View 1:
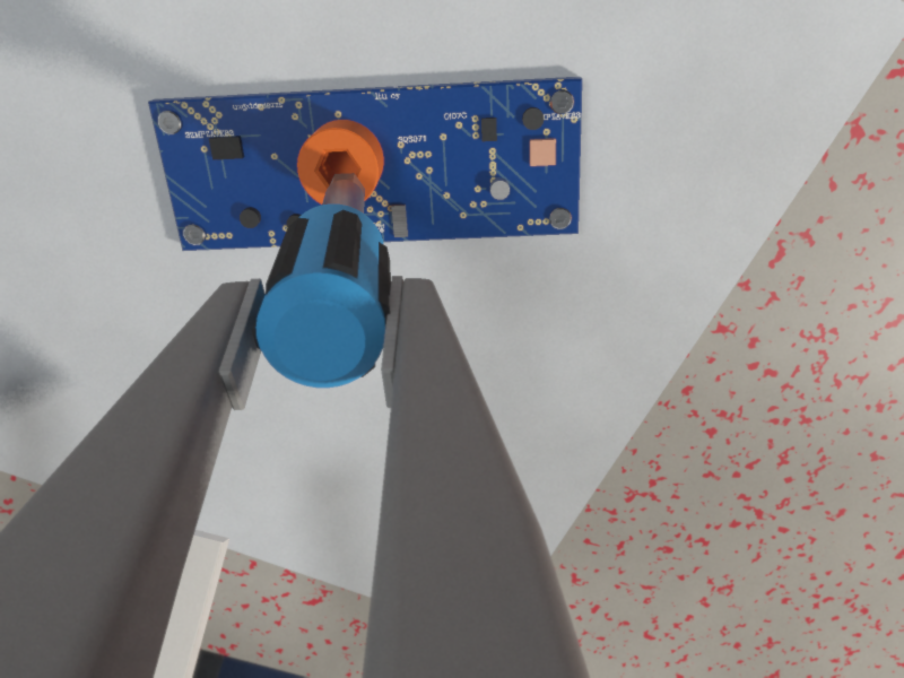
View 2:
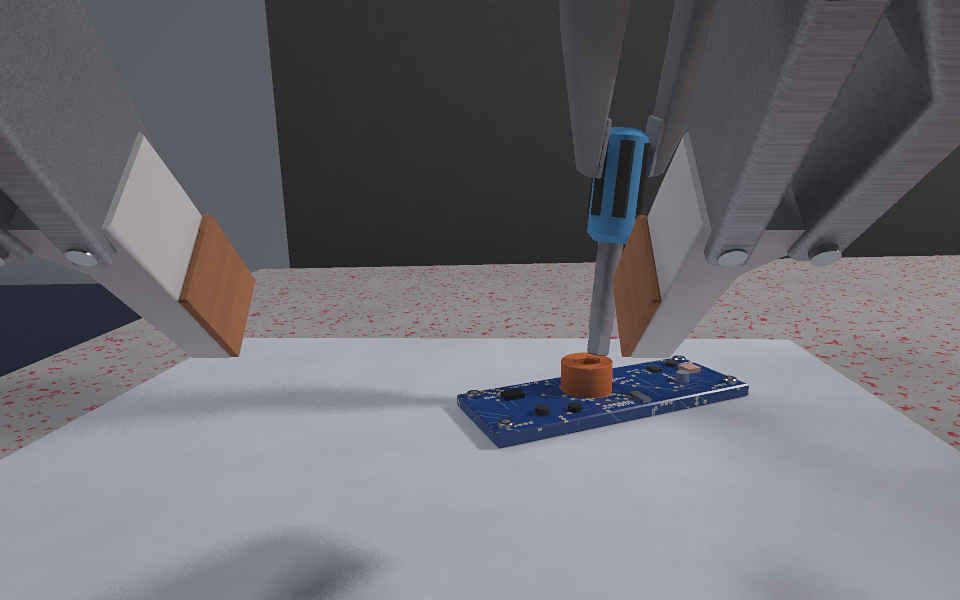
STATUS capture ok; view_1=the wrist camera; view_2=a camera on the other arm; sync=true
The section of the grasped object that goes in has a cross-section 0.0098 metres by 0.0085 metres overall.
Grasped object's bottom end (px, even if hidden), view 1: x=346, y=189
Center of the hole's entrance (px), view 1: x=337, y=169
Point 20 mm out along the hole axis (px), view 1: x=323, y=189
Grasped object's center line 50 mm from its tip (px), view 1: x=335, y=253
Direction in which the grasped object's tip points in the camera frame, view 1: [-0.09, -0.44, 0.89]
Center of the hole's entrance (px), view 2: x=586, y=359
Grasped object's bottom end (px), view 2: x=597, y=353
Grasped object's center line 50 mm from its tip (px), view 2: x=612, y=231
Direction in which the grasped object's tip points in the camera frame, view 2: [-0.08, 0.98, 0.17]
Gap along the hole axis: 0.004 m
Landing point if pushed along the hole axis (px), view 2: x=597, y=362
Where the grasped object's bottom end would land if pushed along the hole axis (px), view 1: x=348, y=185
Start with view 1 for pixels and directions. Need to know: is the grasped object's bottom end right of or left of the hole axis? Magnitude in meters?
Right, 0.003 m
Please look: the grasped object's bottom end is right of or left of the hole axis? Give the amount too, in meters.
Right, 0.003 m
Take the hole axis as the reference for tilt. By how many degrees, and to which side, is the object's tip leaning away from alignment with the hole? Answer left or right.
6 degrees, left
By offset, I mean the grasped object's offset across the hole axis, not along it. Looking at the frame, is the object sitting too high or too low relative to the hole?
Too low
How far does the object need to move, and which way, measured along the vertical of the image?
4 mm toward the top
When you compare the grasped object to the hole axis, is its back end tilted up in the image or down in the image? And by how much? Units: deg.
0°
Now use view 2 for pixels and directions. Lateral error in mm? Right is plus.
4 mm
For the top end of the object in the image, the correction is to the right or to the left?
left
